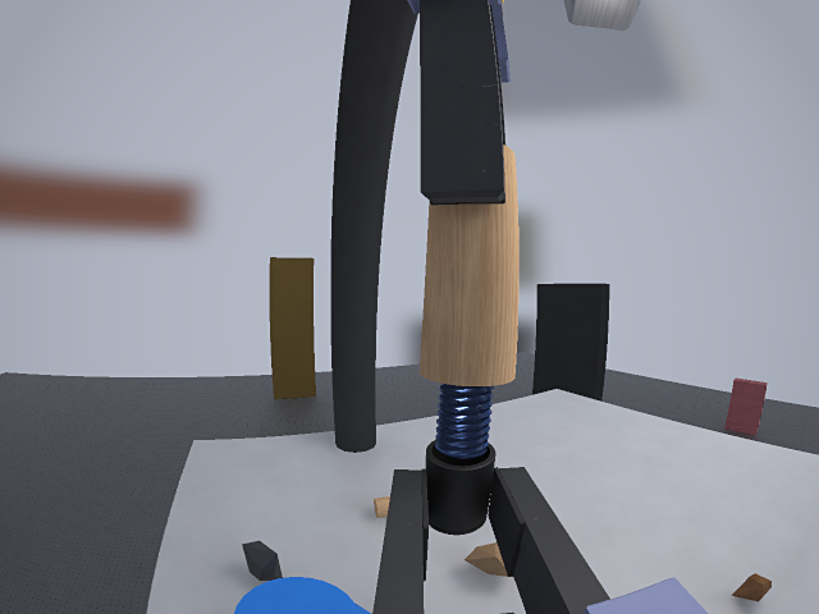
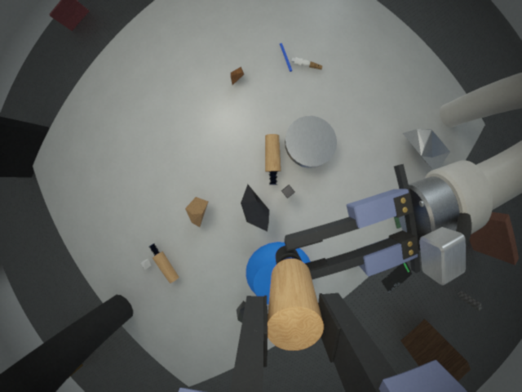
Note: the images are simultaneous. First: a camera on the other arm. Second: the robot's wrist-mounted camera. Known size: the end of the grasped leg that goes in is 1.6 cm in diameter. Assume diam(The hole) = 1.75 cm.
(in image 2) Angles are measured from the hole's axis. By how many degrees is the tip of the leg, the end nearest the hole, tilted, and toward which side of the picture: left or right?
4.4° to the right
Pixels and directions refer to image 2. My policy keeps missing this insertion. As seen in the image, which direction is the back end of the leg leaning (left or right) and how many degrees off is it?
Left, 4.4 degrees
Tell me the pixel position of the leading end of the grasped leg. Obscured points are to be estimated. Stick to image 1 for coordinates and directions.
(461, 448)
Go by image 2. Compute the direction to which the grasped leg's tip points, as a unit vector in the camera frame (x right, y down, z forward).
[0.10, -0.01, 0.99]
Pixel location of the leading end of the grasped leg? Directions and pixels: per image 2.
(289, 266)
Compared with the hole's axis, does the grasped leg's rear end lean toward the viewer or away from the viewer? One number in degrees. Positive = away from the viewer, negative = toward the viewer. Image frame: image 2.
-1.9
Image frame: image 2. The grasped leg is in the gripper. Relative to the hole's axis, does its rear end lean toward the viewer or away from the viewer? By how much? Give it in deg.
Toward, 1.9°
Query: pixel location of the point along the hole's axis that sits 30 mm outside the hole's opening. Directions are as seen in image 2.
(294, 280)
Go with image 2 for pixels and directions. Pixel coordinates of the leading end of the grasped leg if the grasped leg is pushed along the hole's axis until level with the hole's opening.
(289, 265)
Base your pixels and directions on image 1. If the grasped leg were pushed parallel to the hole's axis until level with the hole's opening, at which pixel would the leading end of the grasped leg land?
(461, 450)
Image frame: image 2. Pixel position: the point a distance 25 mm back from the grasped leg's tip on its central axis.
(290, 278)
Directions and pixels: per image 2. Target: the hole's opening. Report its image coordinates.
(289, 265)
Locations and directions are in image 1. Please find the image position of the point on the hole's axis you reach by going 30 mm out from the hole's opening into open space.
(466, 354)
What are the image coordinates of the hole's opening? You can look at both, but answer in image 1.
(461, 450)
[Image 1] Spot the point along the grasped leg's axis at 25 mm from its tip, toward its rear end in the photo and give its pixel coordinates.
(467, 367)
